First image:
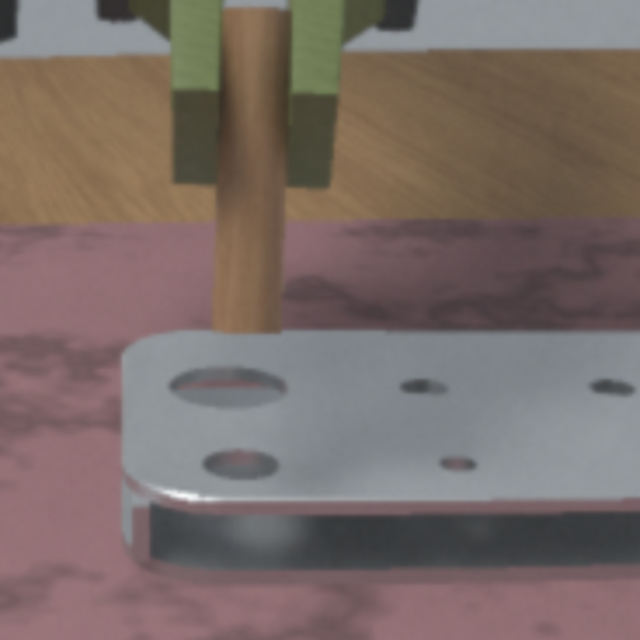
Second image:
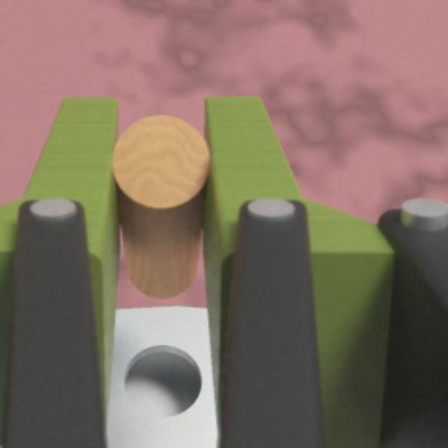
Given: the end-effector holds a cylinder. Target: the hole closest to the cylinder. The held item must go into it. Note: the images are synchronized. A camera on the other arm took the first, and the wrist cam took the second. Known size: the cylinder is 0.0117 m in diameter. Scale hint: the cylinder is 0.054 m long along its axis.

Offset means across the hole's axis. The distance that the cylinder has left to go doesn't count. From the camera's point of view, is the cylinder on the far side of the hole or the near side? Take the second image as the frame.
The far side

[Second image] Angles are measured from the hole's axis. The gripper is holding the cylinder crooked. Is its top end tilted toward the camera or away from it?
toward

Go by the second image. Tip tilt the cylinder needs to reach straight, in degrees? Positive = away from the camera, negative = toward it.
-16°
